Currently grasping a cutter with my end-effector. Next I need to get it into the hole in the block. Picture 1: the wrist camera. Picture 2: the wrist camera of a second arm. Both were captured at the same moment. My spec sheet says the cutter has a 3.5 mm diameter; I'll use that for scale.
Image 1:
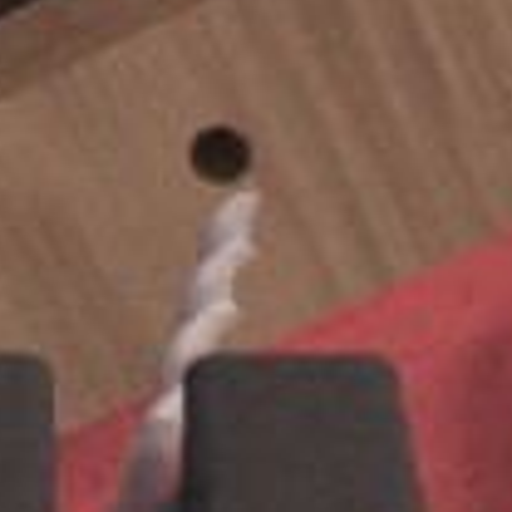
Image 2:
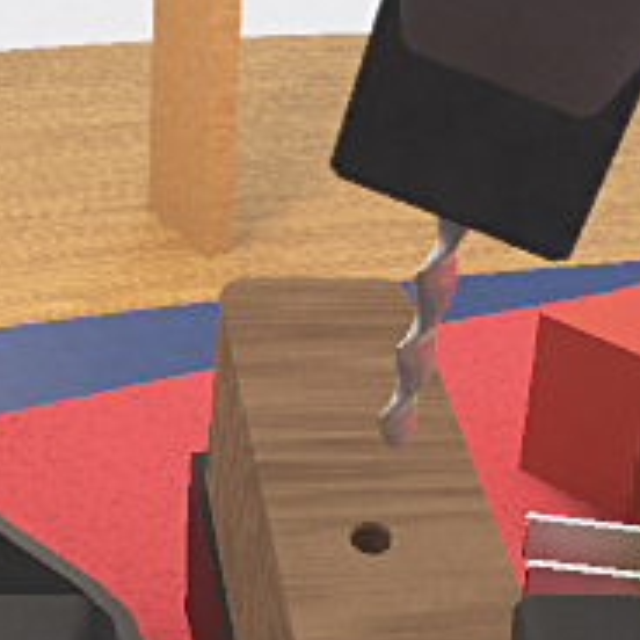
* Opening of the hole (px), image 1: (219, 157)
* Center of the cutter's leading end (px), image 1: (238, 213)
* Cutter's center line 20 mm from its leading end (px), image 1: (195, 356)
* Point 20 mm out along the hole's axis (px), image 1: (233, 255)
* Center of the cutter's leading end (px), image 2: (391, 438)
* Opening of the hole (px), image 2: (371, 538)
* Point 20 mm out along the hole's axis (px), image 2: (401, 368)
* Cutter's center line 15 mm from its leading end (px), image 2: (423, 321)
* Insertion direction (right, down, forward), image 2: [-0.10, 0.69, 0.72]
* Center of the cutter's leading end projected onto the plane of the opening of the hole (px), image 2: (374, 533)
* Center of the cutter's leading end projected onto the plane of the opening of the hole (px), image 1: (230, 159)

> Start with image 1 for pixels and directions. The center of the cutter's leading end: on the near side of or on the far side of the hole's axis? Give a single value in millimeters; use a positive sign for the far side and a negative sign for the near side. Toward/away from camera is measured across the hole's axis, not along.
+0.2

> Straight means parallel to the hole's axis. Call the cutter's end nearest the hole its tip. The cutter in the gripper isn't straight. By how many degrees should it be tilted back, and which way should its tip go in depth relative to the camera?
3°, tip away from the camera

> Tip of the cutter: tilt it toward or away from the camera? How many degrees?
Away, 3°

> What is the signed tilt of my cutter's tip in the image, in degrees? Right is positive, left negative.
10°

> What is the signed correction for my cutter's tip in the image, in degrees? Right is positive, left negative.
-10°
